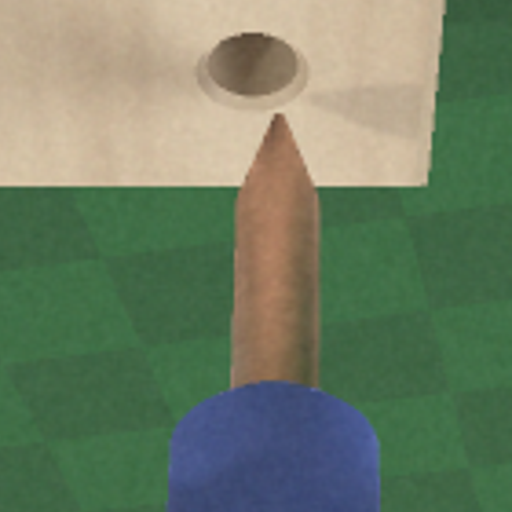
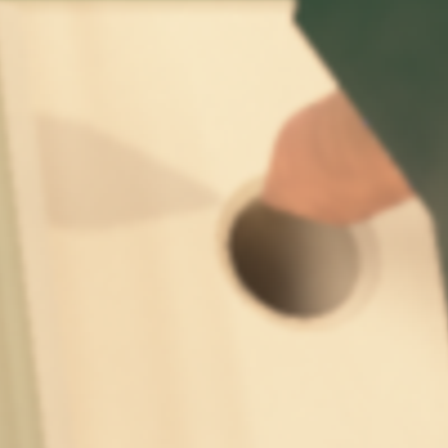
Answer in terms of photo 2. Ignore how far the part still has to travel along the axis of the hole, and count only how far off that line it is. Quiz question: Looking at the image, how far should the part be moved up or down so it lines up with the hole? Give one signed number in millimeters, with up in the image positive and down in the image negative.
-2 mm
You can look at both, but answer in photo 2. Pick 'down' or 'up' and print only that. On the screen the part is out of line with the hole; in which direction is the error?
up
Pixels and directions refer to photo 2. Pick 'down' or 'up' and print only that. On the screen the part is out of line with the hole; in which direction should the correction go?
down
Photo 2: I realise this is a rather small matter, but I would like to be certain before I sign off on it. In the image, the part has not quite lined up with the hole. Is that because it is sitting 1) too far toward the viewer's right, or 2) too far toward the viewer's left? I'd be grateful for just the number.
2
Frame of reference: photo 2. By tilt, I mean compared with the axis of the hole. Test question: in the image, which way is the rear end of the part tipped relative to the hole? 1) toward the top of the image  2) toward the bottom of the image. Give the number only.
2
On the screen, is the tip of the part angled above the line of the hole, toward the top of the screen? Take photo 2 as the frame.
Yes
